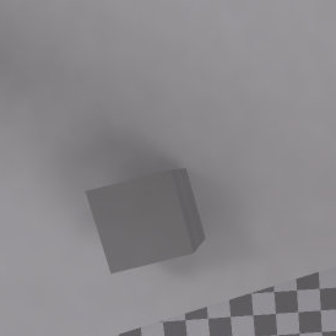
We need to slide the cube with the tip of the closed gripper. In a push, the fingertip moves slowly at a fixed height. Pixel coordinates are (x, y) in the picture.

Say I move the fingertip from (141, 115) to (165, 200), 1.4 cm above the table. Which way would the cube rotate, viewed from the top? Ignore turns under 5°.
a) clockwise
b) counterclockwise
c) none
a
